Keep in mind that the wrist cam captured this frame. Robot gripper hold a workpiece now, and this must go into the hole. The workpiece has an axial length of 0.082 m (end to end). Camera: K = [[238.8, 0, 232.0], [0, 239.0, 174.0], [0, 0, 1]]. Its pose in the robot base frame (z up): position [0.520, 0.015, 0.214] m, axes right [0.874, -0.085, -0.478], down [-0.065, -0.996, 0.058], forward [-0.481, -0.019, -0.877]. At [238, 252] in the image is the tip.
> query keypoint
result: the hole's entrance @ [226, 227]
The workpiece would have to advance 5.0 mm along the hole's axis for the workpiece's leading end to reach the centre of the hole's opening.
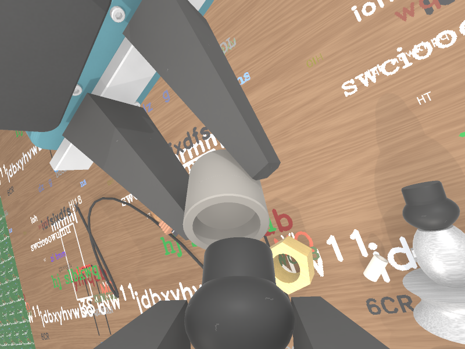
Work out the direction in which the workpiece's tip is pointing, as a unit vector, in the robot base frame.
[-0.27, 0.73, -0.63]

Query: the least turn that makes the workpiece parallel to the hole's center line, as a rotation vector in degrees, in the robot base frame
[-8, 3, 8]

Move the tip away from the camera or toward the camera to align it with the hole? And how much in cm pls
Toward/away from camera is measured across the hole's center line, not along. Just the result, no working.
Toward, 0.61 cm

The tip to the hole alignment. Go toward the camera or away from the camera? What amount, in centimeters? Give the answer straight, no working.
Toward, 0.61 cm

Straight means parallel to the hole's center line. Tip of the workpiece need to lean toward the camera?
No

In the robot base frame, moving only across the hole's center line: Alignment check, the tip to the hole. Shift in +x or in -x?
-x

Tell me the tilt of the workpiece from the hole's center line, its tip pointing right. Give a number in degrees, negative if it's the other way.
4
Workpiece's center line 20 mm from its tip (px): [239, 329]
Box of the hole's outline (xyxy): [192, 202, 260, 247]
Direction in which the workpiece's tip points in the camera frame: [0.00, -0.74, 0.67]
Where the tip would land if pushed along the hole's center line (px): [236, 238]
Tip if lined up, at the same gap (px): [227, 240]
